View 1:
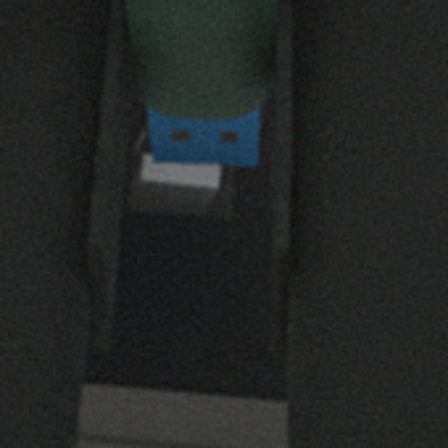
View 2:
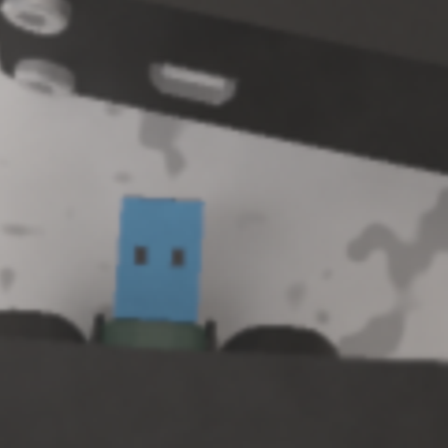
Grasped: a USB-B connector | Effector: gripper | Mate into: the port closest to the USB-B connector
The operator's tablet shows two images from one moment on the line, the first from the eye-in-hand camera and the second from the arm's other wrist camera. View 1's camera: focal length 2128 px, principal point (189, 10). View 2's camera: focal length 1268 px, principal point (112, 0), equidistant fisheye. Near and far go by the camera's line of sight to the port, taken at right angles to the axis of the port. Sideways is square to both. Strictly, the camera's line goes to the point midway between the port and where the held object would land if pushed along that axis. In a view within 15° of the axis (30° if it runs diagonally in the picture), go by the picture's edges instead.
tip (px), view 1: (207, 122)
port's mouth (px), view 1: (182, 168)
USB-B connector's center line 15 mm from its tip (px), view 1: (204, 36)
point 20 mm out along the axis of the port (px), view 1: (218, 90)
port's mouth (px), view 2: (191, 85)
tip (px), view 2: (162, 203)
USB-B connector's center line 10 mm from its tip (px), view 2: (156, 304)
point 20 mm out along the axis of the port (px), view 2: (148, 272)
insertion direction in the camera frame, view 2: [0.23, -0.89, 0.40]
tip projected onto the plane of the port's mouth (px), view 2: (189, 84)
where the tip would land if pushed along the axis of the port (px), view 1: (184, 170)
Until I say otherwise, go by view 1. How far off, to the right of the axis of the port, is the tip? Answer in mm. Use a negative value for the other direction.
0.2
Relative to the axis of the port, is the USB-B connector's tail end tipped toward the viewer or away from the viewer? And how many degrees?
away, 2 degrees
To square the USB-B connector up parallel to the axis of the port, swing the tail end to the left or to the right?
right
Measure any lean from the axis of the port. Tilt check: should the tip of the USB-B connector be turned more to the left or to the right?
left
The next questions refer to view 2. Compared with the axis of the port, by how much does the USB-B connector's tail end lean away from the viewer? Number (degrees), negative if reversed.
5
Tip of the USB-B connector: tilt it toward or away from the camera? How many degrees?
Away, 5°
